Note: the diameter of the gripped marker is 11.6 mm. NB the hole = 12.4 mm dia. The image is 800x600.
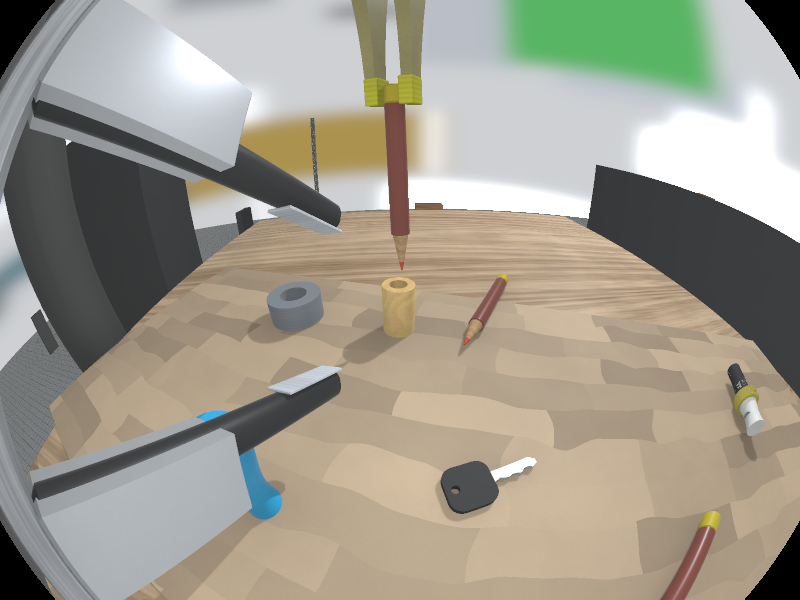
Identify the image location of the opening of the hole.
(398, 284)
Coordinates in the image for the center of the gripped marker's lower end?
(401, 269)
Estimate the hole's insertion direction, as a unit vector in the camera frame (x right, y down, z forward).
[0.01, 0.86, 0.50]
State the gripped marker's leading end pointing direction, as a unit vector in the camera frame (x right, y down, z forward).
[0.04, 0.86, 0.51]
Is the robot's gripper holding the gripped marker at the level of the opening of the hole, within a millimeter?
No
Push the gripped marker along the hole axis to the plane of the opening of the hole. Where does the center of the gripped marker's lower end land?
(402, 284)
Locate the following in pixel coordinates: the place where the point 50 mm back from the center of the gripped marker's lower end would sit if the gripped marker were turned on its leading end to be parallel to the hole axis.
(401, 192)
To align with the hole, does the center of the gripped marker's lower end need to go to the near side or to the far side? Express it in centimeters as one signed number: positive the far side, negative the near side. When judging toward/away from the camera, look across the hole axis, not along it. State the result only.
0.06
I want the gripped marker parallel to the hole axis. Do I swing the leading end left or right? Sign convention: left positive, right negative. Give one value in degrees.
2
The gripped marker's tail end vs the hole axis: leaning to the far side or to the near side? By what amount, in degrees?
Near side, 1 degree
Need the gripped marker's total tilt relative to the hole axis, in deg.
2 degrees
